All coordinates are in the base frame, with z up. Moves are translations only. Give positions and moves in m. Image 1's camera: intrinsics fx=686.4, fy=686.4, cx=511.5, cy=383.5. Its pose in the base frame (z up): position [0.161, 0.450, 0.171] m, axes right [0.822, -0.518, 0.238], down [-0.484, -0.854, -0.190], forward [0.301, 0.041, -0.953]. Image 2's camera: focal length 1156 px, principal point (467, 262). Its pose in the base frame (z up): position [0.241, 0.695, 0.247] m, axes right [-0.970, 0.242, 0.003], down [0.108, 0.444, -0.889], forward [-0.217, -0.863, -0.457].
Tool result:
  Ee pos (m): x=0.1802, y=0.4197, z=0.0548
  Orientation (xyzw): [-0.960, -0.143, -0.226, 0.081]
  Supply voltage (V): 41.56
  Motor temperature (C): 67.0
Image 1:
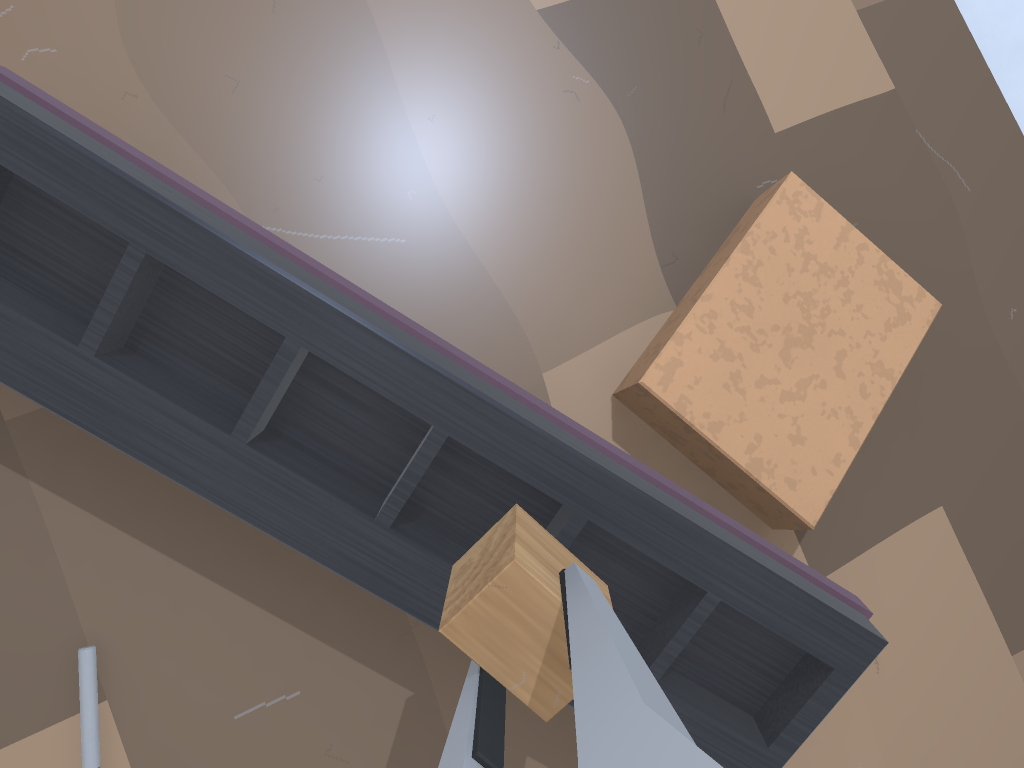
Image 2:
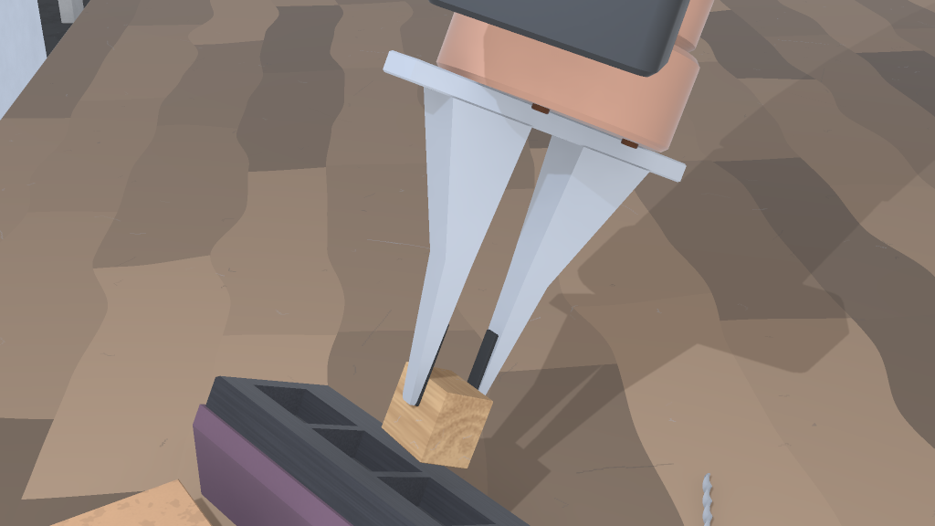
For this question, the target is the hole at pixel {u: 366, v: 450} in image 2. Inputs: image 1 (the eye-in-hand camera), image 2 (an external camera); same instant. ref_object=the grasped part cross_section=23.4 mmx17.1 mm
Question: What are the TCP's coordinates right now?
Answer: x=0.1802, y=0.4197, z=0.0548
